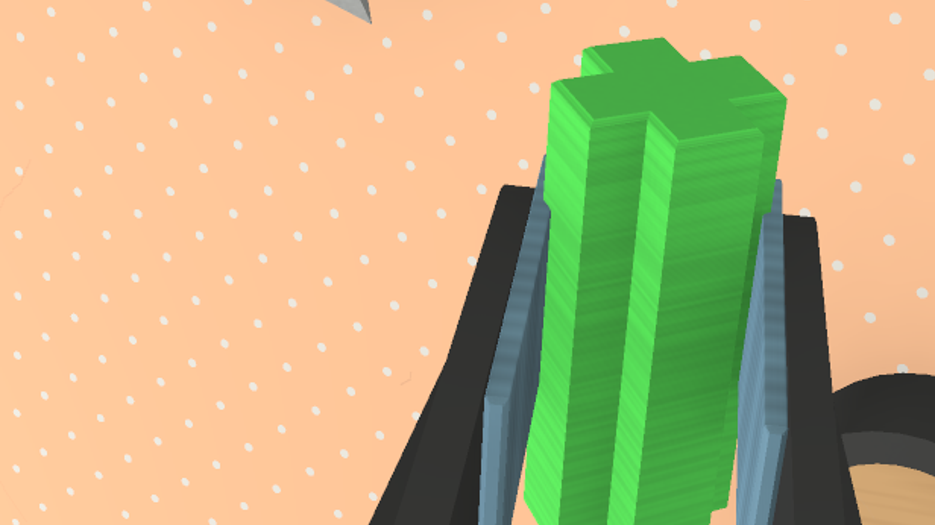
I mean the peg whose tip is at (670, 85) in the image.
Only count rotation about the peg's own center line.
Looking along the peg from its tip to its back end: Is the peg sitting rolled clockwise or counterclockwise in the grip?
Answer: Counterclockwise

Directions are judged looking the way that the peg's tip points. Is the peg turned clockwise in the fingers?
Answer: Yes
